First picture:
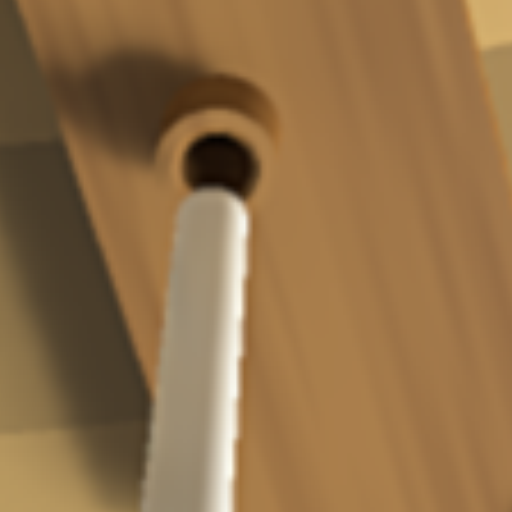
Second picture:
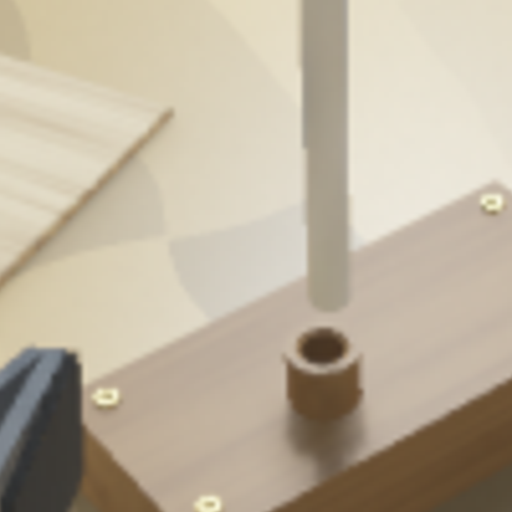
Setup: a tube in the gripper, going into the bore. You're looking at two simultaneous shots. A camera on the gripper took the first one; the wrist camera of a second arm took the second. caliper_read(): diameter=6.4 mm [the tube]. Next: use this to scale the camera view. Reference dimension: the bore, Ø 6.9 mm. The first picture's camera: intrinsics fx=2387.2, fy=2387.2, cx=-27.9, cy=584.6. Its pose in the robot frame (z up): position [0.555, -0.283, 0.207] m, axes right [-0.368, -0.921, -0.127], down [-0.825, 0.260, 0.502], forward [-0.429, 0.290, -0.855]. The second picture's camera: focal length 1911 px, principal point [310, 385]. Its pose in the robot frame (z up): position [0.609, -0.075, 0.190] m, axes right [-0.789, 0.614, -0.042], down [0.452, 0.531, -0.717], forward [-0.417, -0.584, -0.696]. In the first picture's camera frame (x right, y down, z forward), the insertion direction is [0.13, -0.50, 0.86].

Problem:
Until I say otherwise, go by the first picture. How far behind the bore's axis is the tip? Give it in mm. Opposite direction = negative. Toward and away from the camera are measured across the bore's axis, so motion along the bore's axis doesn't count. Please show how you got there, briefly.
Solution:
The first picture: tip at [211, 221], bore at [216, 169]
The second picture: tip at [329, 298], bore at [322, 346]
Let g be the gap along the axis, d the offset away from the first picture's camera, and s the offset to the right in the first picture
s ≈ 0.1 mm
In the first picture it looks 4.7 mm out along the axis: 0.35 g + 0.94 d = 4.7
In the second picture it looks 7.2 mm out along the axis: 0.73 g + 0.13 d + 0.67 s = 7.2
Solving: g = 9.5 mm, d = 1.5 mm
Answer: +1.5
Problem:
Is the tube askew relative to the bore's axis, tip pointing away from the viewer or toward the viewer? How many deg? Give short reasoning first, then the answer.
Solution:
If it were straight, the tube would be seen about 22° from end-on
It's seen about 23° from end-on
Its rear end leans 23 - 22 = 1° away from the viewer, so its tip points toward the viewer
Answer: Toward, 1 degree
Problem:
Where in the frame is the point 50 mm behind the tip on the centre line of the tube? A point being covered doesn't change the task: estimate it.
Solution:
[188, 485]
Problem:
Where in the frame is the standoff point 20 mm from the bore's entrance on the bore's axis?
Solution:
[206, 249]
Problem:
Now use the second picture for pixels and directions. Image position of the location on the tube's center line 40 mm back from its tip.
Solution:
[324, 75]
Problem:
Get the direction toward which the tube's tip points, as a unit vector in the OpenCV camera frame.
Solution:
[0.02, 0.73, 0.69]
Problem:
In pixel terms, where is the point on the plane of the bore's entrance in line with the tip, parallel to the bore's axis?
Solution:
[331, 344]
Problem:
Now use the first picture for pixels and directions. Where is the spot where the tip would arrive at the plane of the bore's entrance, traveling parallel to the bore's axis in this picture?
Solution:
[215, 184]
